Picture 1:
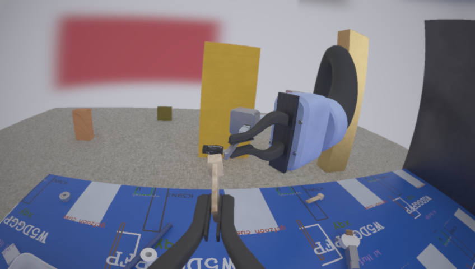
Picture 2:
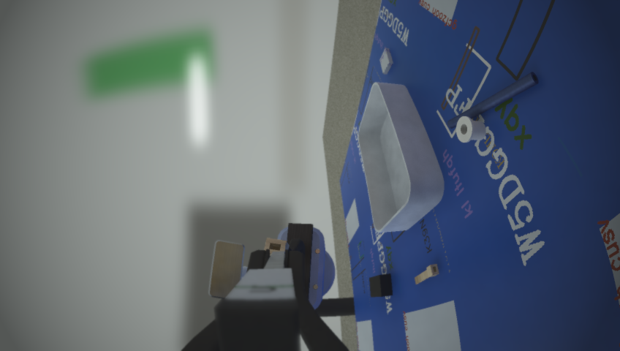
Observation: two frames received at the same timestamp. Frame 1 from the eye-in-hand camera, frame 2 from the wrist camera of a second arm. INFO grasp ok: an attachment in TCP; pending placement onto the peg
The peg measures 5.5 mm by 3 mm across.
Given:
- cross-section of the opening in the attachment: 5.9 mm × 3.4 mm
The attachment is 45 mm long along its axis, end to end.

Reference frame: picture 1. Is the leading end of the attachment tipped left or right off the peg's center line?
Left
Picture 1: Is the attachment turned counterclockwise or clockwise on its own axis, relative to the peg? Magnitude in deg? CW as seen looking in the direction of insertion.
Counterclockwise, 12°
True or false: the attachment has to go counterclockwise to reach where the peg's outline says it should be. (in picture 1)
False.
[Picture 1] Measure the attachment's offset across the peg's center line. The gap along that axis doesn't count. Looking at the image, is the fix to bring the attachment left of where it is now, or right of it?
The fix is to bring it right.
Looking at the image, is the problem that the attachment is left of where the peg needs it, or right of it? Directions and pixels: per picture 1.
It's left of it.
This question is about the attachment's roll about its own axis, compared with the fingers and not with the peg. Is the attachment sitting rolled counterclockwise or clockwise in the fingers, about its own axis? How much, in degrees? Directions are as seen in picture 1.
Counterclockwise, 5°
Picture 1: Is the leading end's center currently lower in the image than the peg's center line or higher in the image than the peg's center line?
Higher
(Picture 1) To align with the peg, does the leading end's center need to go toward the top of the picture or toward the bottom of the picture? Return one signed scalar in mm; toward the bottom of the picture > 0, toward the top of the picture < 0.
2.6
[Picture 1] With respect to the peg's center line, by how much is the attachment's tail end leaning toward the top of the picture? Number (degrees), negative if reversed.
-11
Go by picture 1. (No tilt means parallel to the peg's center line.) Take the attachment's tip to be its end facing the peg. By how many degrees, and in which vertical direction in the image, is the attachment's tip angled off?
11° up
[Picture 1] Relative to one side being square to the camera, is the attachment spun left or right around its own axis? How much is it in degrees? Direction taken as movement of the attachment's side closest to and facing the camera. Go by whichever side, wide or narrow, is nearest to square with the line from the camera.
Left, 8°
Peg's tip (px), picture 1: (225, 156)
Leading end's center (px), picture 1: (215, 161)
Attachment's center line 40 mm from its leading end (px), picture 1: (215, 208)
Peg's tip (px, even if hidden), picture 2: (278, 254)
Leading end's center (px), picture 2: (275, 246)
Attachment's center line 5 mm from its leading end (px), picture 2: (276, 248)
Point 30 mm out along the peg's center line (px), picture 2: (280, 248)
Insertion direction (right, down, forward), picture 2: [0.06, -0.22, -0.97]
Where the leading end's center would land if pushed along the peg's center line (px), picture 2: (273, 249)
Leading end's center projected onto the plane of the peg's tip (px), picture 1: (222, 152)
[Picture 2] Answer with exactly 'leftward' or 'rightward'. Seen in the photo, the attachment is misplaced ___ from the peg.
leftward
